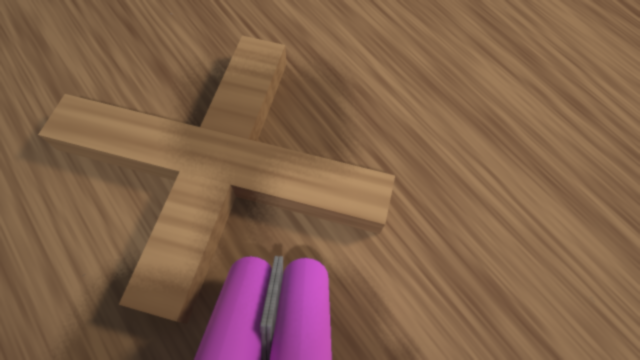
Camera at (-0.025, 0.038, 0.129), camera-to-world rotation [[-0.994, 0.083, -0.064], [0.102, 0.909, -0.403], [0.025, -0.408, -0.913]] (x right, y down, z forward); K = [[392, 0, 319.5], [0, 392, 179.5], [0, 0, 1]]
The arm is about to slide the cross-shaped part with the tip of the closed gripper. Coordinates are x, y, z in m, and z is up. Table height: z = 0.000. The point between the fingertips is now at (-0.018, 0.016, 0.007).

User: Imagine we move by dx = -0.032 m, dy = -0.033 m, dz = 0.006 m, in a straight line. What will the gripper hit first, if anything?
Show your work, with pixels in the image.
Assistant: Path of the gripper's tip: (278, 279) to (369, 166)
Height above the table: 0.007 m to 0.012 m
After 0.022 m, a finger hits the cross-shaped part at (369, 219).
Answer: The cross-shaped part

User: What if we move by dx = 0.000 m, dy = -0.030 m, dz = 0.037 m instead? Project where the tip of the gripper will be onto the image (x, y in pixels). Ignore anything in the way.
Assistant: (261, 133)
